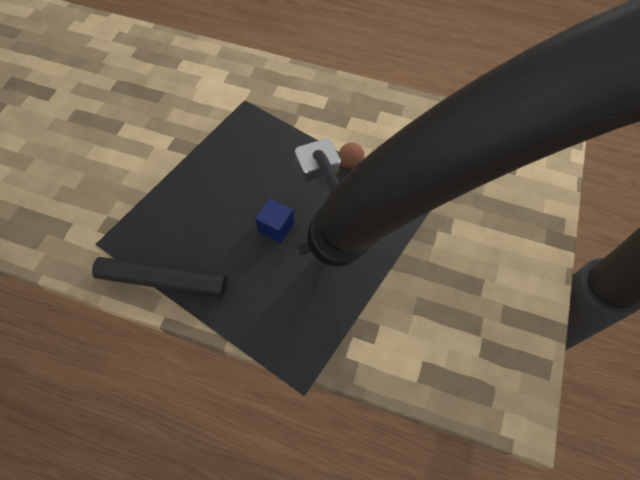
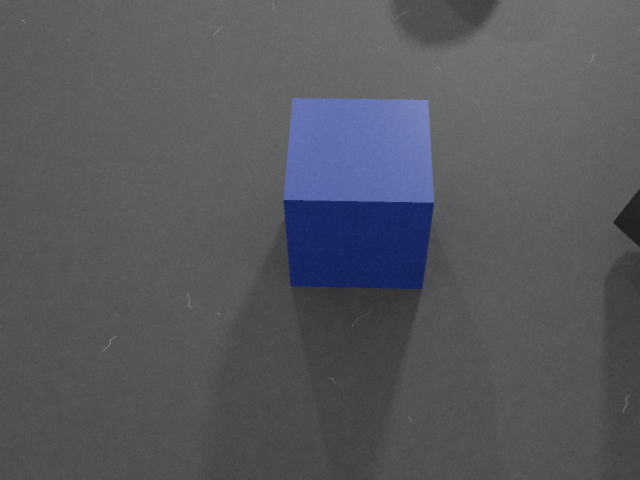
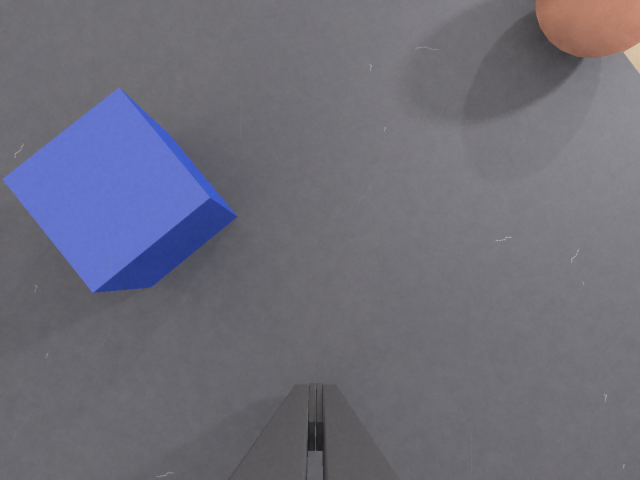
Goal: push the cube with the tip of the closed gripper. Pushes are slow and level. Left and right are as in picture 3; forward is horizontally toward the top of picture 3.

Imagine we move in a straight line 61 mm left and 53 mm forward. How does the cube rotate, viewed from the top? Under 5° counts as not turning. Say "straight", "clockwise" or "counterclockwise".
clockwise

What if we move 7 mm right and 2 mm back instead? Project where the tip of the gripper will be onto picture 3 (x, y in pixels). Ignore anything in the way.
(336, 402)

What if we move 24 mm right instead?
(384, 397)

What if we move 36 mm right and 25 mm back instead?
(421, 470)
